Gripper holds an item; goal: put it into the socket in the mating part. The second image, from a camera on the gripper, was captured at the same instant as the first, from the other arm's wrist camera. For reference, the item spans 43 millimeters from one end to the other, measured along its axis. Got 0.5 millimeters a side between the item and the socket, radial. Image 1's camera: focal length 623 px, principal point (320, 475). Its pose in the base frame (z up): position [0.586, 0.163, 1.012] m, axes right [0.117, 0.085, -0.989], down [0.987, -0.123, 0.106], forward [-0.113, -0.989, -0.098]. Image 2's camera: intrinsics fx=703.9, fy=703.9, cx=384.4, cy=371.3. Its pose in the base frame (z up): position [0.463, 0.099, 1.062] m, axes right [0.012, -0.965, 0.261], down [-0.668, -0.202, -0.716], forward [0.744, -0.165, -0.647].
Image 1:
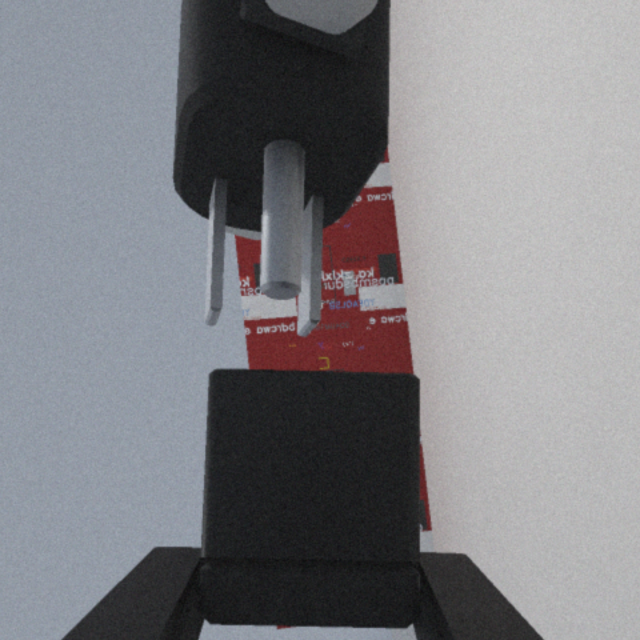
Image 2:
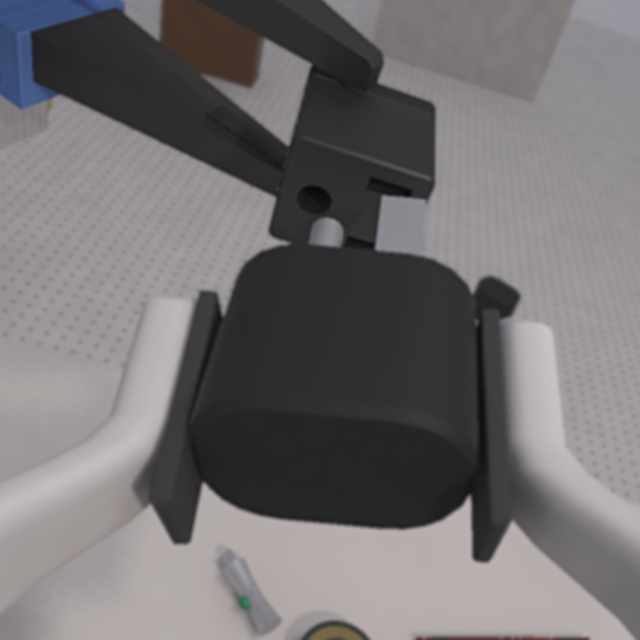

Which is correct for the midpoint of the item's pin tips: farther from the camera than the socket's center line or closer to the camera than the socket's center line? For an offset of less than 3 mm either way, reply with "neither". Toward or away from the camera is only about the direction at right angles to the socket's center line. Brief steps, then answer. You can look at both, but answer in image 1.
Image 1: leading end at (269, 311), socket at (314, 399)
Image 2: leading end at (366, 232), socket at (348, 210)
Let g be the gap along the axis, d the offset away from image 1's camera, and s the offset to the right in image 1
s ≈ -5.6 mm
In image 1 it looks 10.6 mm out along the axis: 0.97 g - 0.25 d - 0.01 s = 10.6
In image 2 it looks 3.2 mm across the axis (right is positive): 0.99 d - 0.14 s = 3.2
Solving: g = 11.5 mm, d = 2.4 mm
So: neither
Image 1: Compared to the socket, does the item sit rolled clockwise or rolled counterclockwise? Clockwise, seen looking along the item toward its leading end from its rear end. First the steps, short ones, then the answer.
Across its leading end, its midline runs from (211, 304) to (325, 318)
Matched to the socket, that would run from (212, 309) to (327, 312)
So it's rolled about 16° counterclockwise
So: counterclockwise
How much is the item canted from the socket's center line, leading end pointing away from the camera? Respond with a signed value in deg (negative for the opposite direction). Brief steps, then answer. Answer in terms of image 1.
Leading end at (269, 311)
30 mm back along its center line: (277, 84)
If it were straight, that would be at (277, 88)
The difference has a component of 4.6 px closer to the camera
At about 5.78 px/mm, that's 4.6 / 5.78 = 0.8 mm
Its rear end leans asin(0.8 / 30) = 2° that way, so its leading end points farther from the camera
So: +2
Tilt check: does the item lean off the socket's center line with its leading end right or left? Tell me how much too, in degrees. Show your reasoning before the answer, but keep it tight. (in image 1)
Leading end at (269, 311)
30 mm back along its center line: (277, 84)
If it were straight, that would be at (277, 88)
The difference has a component of 0.1 px left
At about 7.8 px/mm, that's 0.1 / 7.8 = 0.0 mm
Its rear end leans asin(0.0 / 30) = 0° that way
So: 0°
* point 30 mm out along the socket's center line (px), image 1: (319, 162)
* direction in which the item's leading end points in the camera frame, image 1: [-0.02, 0.99, -0.10]
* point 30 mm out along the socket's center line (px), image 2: (330, 342)
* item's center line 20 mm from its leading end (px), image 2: (353, 326)
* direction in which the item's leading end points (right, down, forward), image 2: [0.07, -0.75, 0.65]
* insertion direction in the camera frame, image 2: [0.05, -0.76, 0.65]
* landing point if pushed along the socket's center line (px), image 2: (371, 187)
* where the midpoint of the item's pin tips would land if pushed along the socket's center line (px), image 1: (266, 402)
